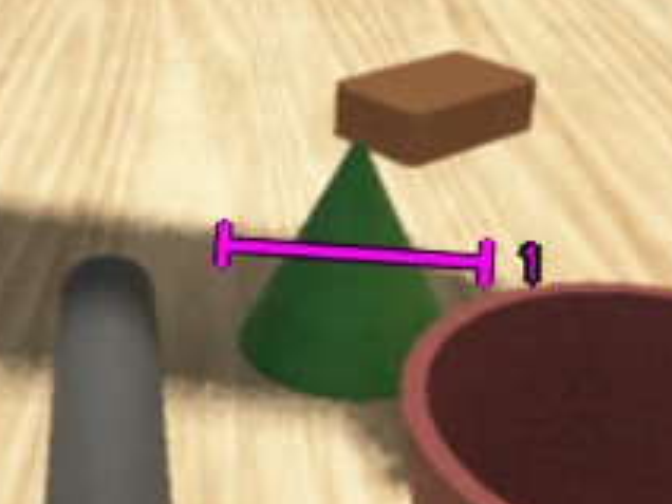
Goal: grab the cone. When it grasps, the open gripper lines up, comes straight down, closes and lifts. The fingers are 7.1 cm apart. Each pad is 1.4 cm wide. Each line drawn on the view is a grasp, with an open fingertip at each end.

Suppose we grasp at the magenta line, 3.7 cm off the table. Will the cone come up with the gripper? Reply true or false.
false
